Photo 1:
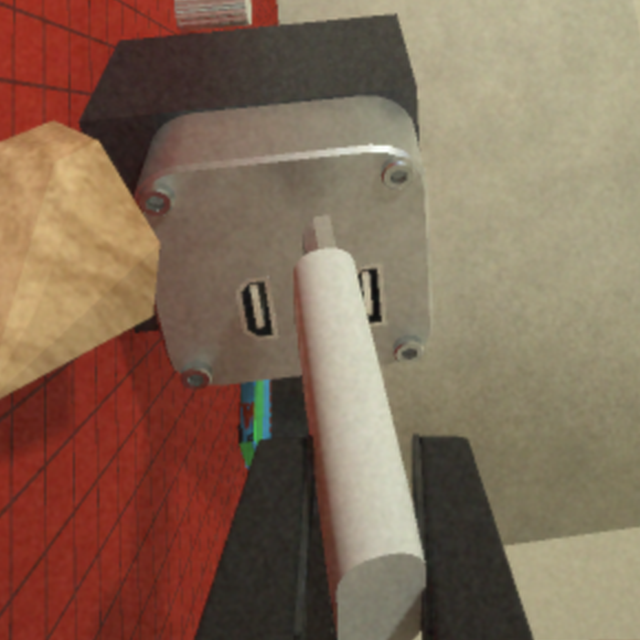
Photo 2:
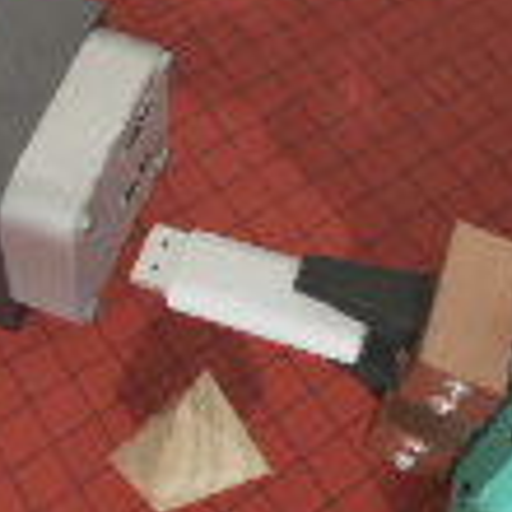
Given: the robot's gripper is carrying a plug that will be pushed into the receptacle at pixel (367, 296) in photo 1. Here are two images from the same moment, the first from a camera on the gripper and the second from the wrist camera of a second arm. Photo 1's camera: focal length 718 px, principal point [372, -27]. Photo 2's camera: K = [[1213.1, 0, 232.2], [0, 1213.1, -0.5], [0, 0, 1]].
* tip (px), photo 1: [316, 249]
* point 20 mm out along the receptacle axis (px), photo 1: [377, 391]
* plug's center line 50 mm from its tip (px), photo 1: [380, 601]
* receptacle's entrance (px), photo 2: [136, 131]
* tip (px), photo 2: [142, 255]
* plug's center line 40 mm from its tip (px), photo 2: [317, 308]
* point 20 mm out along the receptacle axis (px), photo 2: [219, 159]
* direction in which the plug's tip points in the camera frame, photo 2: [-0.94, -0.23, 0.25]
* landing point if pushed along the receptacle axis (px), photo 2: [94, 237]
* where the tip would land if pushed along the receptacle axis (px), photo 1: [315, 201]

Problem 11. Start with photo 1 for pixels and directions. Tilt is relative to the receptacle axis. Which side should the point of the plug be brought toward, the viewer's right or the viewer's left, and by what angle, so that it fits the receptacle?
The viewer's right, 7°

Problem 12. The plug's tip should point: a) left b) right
b

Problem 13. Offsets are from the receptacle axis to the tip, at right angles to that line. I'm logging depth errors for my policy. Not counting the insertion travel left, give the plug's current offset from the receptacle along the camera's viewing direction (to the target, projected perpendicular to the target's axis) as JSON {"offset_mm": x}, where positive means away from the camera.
{"offset_mm": -24}

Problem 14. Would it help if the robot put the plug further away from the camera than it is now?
Yes

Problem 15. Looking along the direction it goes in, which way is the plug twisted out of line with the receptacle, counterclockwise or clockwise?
It's twisted 4° clockwise out of line.

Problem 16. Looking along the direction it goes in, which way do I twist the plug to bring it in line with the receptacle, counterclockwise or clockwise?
Twist it 4° counterclockwise.

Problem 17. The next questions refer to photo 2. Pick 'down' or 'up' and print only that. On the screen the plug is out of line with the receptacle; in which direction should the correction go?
up

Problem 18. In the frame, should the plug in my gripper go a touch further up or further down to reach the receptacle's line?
up
